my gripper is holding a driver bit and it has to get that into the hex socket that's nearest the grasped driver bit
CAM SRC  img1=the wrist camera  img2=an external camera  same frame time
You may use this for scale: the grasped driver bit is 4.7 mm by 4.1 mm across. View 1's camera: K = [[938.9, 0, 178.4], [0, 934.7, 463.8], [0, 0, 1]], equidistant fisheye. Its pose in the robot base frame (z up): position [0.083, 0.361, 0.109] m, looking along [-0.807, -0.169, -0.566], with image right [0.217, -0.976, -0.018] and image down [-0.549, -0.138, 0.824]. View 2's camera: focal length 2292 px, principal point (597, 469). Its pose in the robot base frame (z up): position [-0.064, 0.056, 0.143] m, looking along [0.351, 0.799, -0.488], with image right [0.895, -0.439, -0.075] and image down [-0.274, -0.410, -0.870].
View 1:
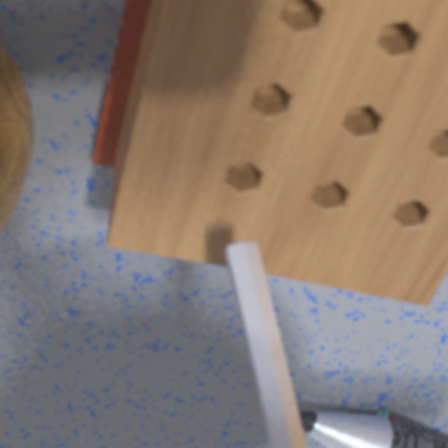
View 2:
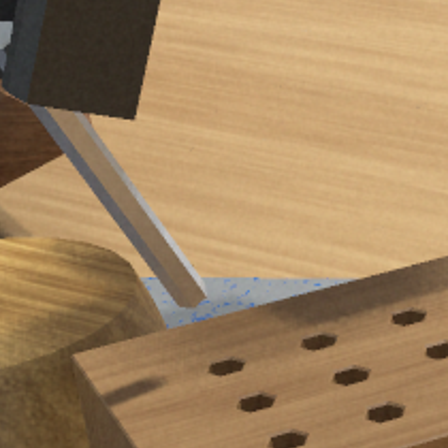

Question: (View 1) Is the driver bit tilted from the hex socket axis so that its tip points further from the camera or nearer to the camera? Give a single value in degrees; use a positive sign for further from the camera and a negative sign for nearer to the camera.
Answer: -28
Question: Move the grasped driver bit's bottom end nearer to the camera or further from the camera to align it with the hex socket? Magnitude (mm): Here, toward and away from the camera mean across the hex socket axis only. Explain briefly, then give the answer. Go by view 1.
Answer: View 1: tip at (240, 246), hex socket at (244, 179)
View 2: tip at (192, 296), hex socket at (225, 365)
Let g be the gap along the axis, d the offset away from view 1's camera, and s the offset to the right in view 1
s ≈ -0.9 mm
In view 1 it looks 9.0 mm out along the axis: 0.62 g + 0.79 d = 9.0
In view 2 it looks 9.9 mm out along the axis: 0.9 g - 0.22 d - 0.37 s = 9.9
Solving: g = 11.3 mm, d = 2.6 mm
So: 2.6 mm nearer
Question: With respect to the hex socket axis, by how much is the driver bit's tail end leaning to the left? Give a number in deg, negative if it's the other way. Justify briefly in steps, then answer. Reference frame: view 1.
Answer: Tip at (240, 246)
20 mm back along its center line: (274, 389)
If it were straight, that would be at (244, 358)
The difference has a component of 29.9 px to the right
At about 8.08 px/mm, that's 29.9 / 8.08 = 3.7 mm
Its tail end leans asin(3.7 / 20) = 11° that way, so its tip points to the left
So: -11
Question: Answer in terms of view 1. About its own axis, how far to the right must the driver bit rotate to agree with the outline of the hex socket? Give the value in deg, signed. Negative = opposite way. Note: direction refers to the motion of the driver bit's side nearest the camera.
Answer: 11
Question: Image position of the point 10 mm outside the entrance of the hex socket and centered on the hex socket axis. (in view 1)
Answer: (246, 225)
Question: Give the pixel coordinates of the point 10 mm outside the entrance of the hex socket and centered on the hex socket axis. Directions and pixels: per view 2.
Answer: (214, 300)
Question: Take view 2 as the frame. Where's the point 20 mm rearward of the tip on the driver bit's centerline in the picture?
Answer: (127, 206)
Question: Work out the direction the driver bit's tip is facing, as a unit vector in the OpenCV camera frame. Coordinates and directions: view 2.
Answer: [0.28, 0.51, 0.81]
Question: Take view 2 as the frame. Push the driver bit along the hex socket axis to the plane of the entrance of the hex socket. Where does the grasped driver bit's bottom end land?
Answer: (206, 370)
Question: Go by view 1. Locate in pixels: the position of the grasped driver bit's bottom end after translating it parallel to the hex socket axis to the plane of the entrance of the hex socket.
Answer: (238, 193)
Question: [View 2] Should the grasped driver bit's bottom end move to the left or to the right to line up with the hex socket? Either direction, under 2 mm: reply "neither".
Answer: right
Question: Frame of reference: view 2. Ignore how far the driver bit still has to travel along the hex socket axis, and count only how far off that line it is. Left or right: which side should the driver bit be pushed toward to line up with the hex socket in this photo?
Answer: right
